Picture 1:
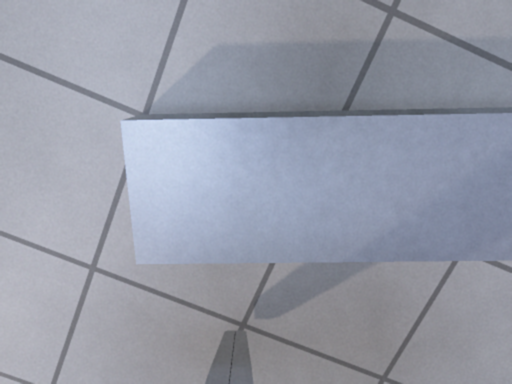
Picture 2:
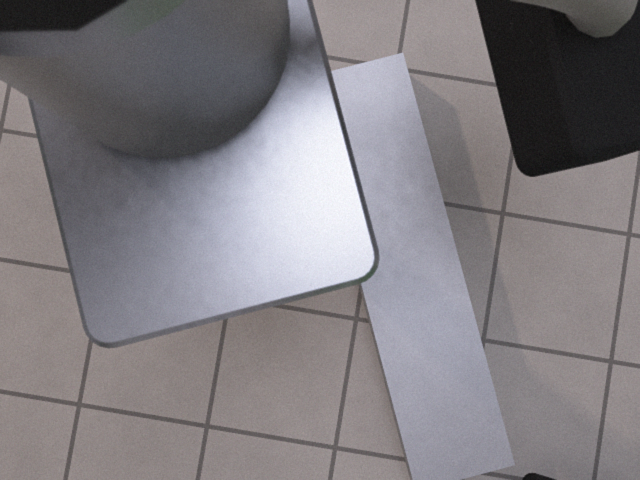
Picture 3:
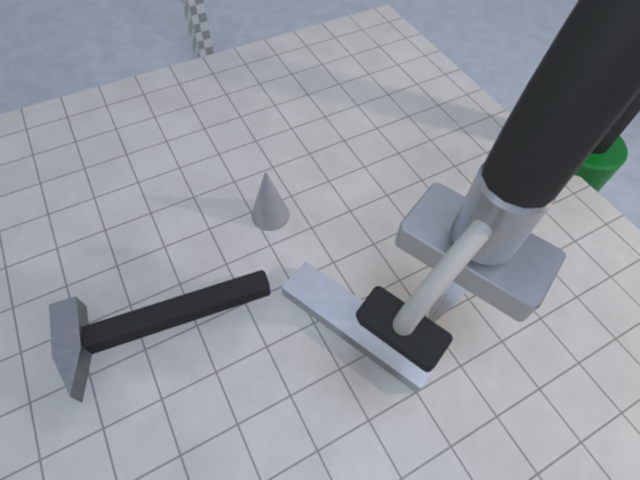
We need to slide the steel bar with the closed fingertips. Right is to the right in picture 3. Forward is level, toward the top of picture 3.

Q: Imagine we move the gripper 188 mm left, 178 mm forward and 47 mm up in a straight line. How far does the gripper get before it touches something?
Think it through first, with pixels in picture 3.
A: Path of the gripper's tip: (431, 319) to (249, 147)
Height above the table: 6 mm to 54 mm
Nothing is in the way.
Answer: All the way
